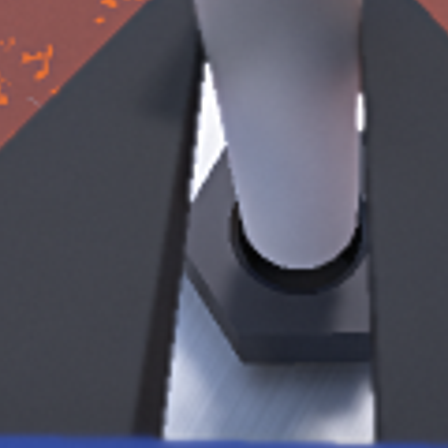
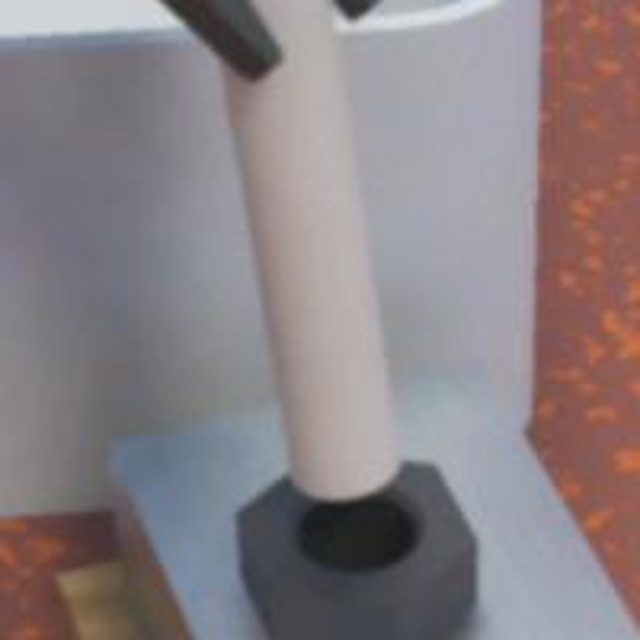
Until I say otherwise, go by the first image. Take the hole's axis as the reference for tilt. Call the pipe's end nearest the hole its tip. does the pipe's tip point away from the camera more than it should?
yes
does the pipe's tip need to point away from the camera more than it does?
no
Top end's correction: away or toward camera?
away
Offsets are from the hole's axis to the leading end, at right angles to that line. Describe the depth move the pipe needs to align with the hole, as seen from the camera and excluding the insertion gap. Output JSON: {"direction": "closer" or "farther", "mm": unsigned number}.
{"direction": "farther", "mm": 1.2}
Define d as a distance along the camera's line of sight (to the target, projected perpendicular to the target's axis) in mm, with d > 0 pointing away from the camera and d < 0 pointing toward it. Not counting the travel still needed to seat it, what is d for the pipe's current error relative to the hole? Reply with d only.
-1.2
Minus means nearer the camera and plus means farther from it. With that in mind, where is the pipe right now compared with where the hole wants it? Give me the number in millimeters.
-1.2 mm
